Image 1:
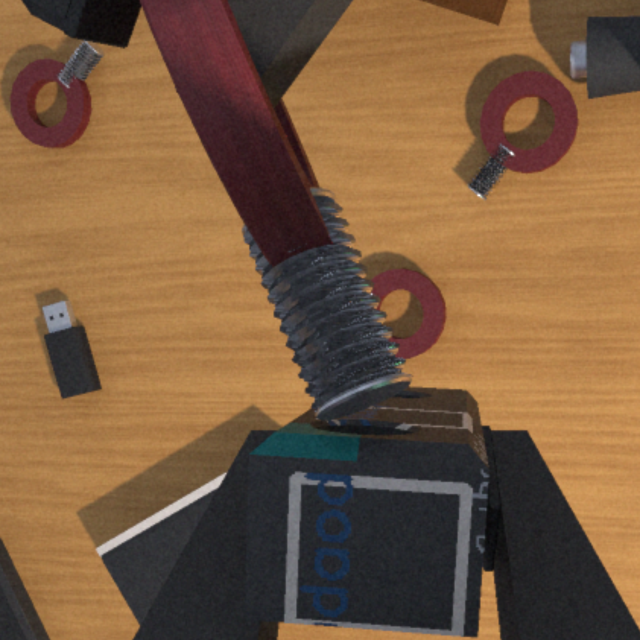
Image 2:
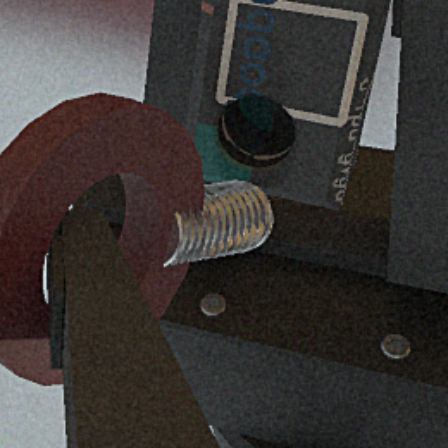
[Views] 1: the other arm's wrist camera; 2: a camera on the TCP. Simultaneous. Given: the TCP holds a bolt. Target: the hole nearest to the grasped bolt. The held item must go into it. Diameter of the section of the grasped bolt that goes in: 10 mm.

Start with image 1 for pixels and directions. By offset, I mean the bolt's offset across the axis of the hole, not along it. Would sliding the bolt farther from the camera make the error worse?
No
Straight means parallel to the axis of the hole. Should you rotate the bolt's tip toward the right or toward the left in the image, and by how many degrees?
Toward the left, 25°
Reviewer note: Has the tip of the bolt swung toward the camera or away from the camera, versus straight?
The tip has swung 16° toward the camera.
